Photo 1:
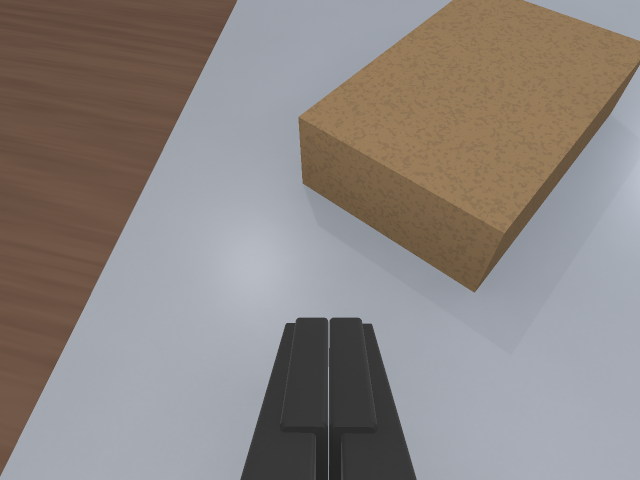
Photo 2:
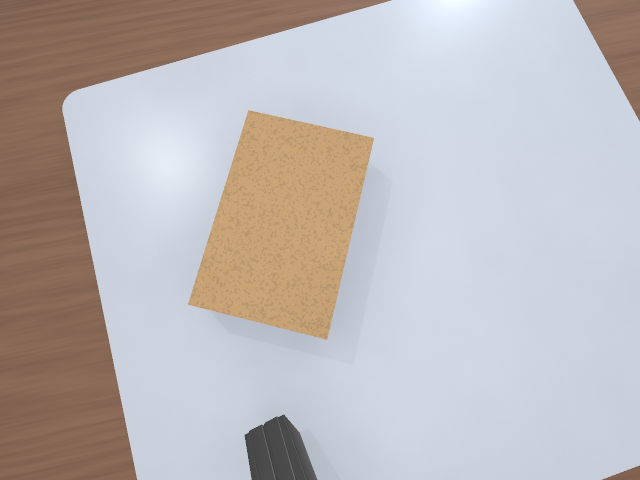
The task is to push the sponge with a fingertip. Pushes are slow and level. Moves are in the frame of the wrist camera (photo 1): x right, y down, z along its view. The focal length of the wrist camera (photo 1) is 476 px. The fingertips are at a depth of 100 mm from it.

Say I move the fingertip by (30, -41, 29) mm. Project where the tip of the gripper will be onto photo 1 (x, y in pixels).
(436, 191)

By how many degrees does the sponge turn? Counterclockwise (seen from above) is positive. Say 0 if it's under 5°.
0

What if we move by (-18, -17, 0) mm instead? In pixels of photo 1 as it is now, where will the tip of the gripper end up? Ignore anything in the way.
(243, 291)

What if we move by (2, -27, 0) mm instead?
(339, 240)

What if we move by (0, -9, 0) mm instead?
(328, 328)
